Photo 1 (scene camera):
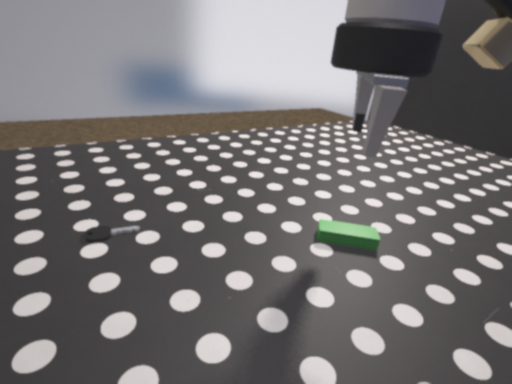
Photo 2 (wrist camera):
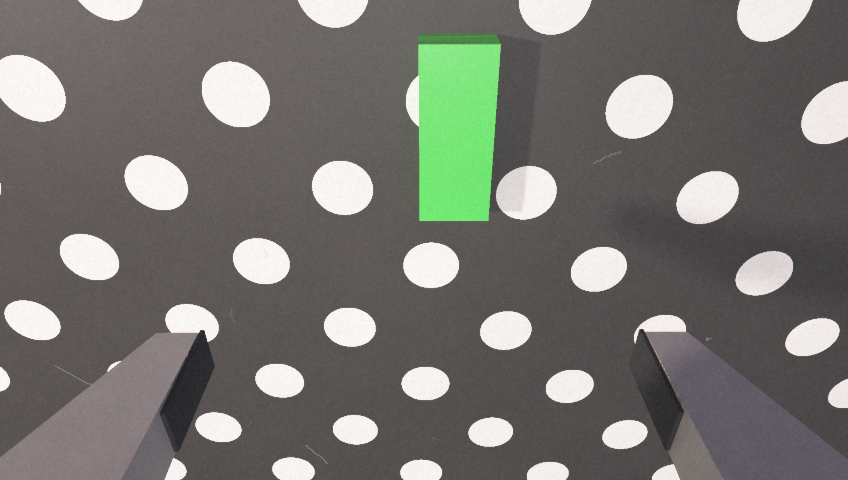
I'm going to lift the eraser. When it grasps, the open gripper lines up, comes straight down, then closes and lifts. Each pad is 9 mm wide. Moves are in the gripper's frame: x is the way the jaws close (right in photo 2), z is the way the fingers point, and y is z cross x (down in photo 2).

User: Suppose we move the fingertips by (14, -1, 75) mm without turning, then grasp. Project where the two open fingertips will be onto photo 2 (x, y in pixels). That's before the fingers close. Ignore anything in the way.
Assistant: (340, 161) and (598, 161)

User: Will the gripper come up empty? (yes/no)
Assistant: yes
